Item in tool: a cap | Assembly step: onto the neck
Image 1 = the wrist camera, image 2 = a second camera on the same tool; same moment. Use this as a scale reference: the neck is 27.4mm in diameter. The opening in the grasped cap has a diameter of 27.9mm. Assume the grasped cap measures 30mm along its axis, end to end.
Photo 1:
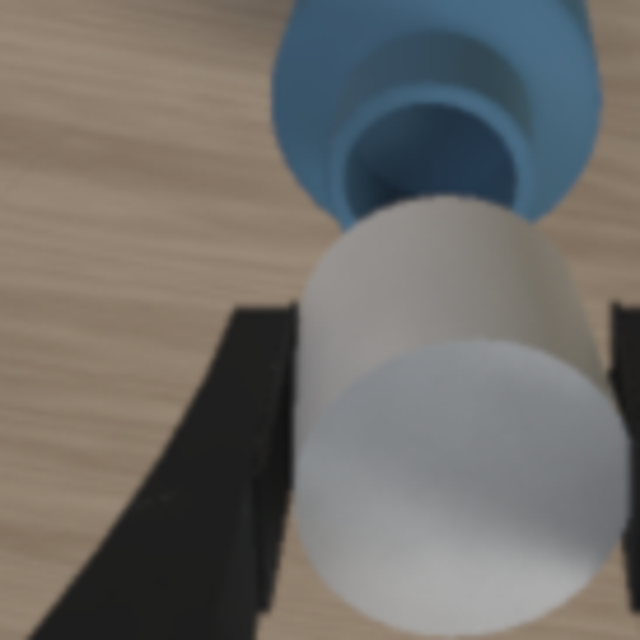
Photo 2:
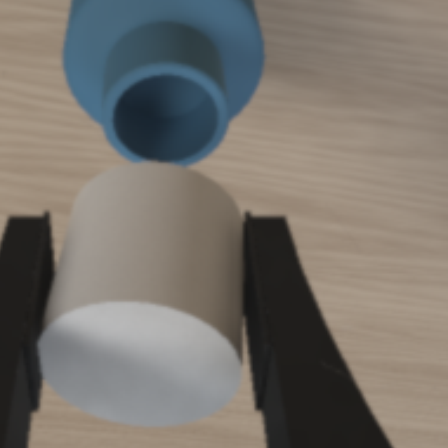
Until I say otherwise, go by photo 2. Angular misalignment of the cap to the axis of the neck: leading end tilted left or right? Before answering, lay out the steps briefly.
Leading end at [156, 227]
30 mm back along its center line: [138, 368]
If it were straight, that would be at [158, 363]
The difference has a component of 21.2 px left
At about 6.75 px/mm, that's 21.2 / 6.75 = 3.1 mm
Its back end leans asin(3.1 / 30) = 6° that way, so its leading end points right
So: Right

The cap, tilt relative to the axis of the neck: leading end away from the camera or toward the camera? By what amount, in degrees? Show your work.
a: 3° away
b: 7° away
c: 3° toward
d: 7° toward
Leading end at [156, 227]
30 mm back along its center line: [138, 368]
If it were straight, that would be at [158, 363]
The difference has a component of 6.0 px away from the camera
At about 4.32 px/mm, that's 6.0 / 4.32 = 1.4 mm
Its back end leans asin(1.4 / 30) = 3° that way, so its leading end points toward the camera
So: c
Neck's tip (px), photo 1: [430, 182]
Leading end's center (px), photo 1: [440, 326]
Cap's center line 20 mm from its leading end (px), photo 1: [456, 429]
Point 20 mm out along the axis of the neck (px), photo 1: [424, 260]
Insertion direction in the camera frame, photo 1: [0.00, -0.33, 0.94]
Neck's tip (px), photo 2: [165, 120]
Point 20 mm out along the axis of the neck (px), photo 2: [167, 178]
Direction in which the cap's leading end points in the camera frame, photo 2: [0.10, -0.65, 0.76]
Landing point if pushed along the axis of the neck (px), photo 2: [155, 119]
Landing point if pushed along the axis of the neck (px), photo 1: [447, 183]

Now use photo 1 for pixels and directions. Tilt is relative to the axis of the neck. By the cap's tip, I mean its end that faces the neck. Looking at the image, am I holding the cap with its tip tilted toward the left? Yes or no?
Yes

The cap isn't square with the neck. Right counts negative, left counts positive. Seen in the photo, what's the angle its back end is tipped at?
-6°
